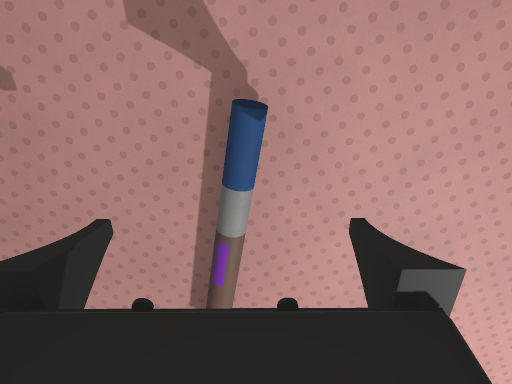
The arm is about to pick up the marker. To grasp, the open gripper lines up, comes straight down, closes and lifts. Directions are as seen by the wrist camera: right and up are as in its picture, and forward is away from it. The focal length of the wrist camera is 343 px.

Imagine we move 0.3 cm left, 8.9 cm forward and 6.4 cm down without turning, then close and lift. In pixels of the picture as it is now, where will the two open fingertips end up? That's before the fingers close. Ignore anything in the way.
(166, 312) and (306, 312)

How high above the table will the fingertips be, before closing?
0.4 cm

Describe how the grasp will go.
It's held firmly, and lifts cleanly.

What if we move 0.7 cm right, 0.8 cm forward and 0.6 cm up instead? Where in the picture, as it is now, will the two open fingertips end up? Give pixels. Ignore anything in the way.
(139, 208) and (362, 207)

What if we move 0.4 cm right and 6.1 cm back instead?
(2, 256) and (454, 254)

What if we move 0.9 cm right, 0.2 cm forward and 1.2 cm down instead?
(136, 256) and (371, 255)

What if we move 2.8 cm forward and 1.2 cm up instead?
(137, 194) and (332, 193)

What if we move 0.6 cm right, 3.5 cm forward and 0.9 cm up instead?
(154, 198) and (341, 197)

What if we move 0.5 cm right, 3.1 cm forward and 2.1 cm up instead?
(149, 174) and (341, 173)
